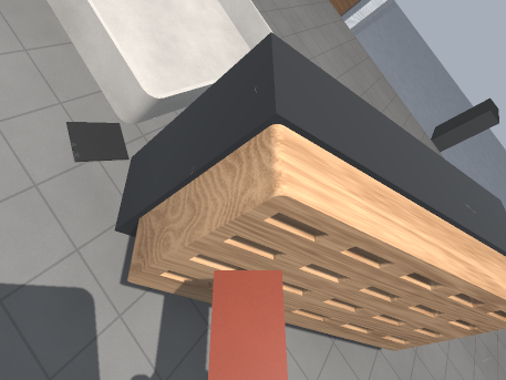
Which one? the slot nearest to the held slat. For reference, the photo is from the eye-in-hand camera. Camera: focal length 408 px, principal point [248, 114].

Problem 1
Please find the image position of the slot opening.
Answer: [255, 248]

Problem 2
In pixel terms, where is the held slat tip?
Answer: [248, 273]

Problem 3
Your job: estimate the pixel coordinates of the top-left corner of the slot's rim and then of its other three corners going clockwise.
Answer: [223, 241], [236, 234], [286, 253], [273, 259]

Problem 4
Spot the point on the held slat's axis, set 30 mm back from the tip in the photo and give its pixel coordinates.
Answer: [248, 370]

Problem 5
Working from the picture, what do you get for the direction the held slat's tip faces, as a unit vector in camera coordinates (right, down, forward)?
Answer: [0.00, -0.75, 0.66]

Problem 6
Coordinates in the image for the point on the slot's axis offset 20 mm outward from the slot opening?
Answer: [256, 306]

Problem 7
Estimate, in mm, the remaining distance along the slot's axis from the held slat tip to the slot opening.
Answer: 8 mm

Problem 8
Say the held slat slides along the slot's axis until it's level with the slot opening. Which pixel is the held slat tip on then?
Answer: [248, 252]

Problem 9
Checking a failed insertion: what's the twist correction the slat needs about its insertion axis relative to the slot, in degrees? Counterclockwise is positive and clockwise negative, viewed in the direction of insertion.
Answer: -41°

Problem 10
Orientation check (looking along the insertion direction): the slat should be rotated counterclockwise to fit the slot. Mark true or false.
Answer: False

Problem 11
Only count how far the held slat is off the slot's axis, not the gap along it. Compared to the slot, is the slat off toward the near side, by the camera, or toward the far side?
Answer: Toward the far side, 4 mm.

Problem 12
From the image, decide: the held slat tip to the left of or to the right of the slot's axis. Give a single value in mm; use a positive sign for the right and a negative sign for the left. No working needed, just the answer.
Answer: -3

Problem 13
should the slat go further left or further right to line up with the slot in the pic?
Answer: further right
